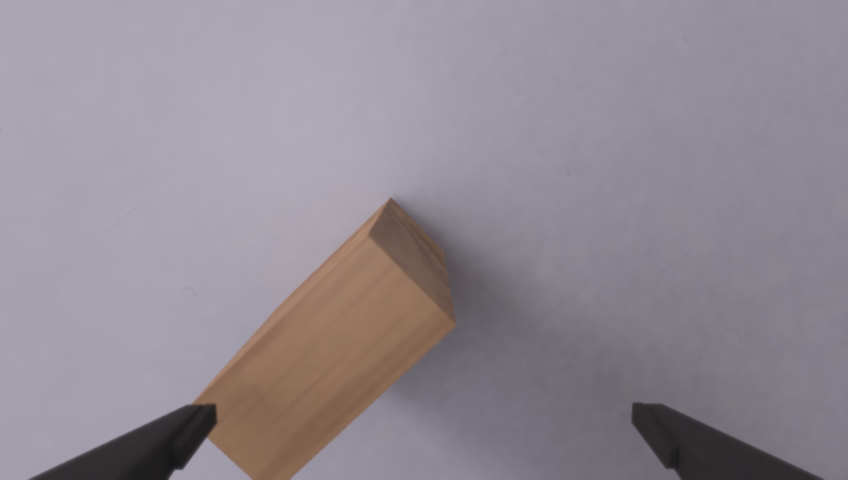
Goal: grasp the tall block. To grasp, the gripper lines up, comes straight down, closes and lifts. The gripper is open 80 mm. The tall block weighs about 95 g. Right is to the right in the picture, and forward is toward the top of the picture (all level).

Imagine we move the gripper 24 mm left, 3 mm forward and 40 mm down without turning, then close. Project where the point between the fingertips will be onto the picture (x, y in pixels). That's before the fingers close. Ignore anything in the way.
(329, 336)

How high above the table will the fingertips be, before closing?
76 mm

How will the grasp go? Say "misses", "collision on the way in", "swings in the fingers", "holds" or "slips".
holds
